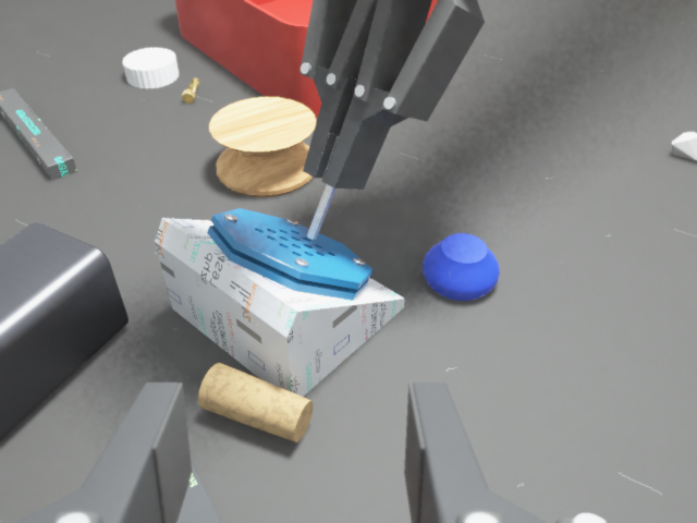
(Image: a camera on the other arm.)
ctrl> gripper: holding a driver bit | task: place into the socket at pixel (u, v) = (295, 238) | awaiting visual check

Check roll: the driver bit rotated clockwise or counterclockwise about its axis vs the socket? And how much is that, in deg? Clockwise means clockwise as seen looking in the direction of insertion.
Unclear from this view: somewhere between 8 degrees clockwise and 43 degrees counterclockwise. I'd look again from closer, or from another side.
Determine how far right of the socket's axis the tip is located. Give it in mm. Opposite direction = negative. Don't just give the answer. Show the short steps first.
Tip at [311, 238], socket at [295, 238]
Gap along the axis ≈ 3.8 mm
Pushed straight in, it lands at [308, 245]
Its miss has a component of 14.3 px right
Scale that way ≈ 2.18 px/mm
Offset = 14.3 / 2.18 = 6.6 mm
Answer: 6.6
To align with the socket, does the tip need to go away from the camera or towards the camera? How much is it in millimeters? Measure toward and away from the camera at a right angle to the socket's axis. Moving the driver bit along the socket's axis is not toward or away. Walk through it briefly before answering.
Tip at [311, 238], socket at [295, 238]
Gap along the axis ≈ 3.8 mm
Pushed straight in, it lands at [308, 245]
Its miss has a component of 1.8 px towards the camera
Scale that way ≈ 0.55 px/mm
Offset = 1.8 / 0.55 = 3.3 mm
Answer: 3.3 mm away
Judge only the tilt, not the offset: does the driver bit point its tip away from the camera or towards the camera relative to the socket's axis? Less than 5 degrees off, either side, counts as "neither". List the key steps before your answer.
If it were straight, the driver bit would be seen about 76° from end-on
It's seen about 76° from end-on
Its back end leans 76 - 76 = 0°
Answer: neither
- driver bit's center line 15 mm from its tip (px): [322, 208]
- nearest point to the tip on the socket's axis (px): [298, 231]
